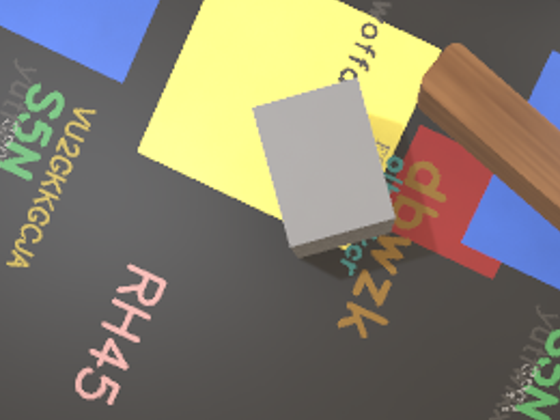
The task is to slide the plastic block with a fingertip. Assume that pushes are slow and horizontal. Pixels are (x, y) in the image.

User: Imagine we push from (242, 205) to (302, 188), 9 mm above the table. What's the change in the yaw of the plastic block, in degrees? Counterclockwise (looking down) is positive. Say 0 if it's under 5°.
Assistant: 0

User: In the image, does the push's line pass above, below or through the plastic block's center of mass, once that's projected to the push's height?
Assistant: Through it

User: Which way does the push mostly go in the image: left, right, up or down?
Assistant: right
